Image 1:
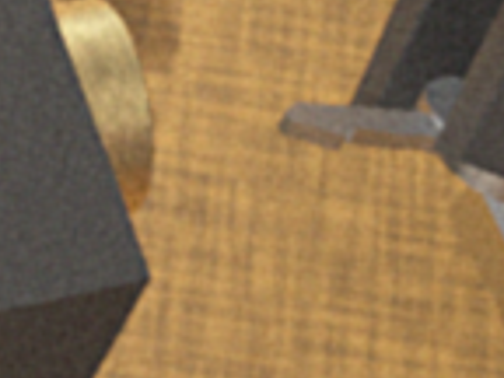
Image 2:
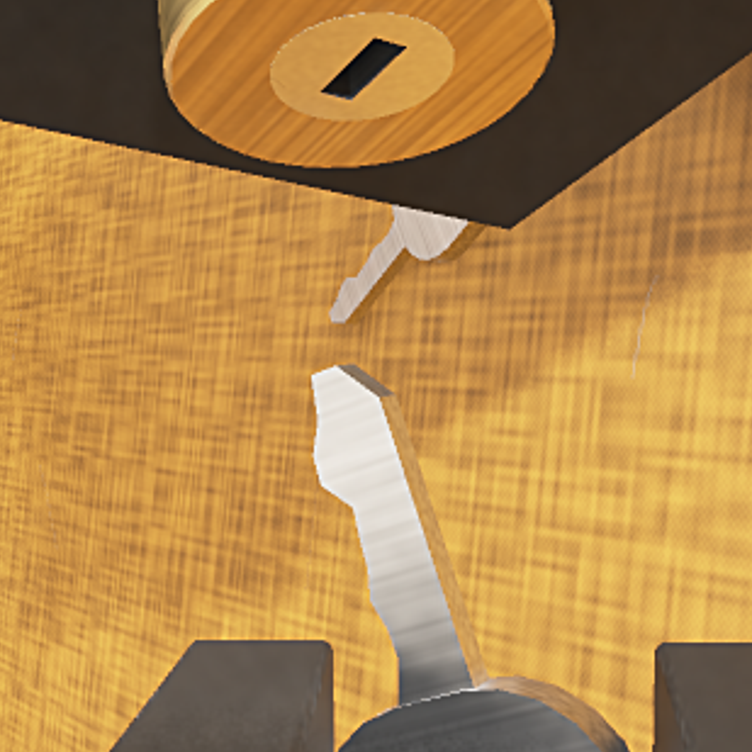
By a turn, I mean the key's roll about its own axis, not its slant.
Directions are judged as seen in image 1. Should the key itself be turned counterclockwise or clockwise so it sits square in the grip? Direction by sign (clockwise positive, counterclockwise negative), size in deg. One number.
-25.4
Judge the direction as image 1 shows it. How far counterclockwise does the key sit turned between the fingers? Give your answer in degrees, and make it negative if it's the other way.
-25.4
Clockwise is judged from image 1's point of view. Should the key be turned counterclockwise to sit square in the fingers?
Yes
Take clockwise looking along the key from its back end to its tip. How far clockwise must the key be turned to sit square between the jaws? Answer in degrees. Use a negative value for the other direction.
25.4
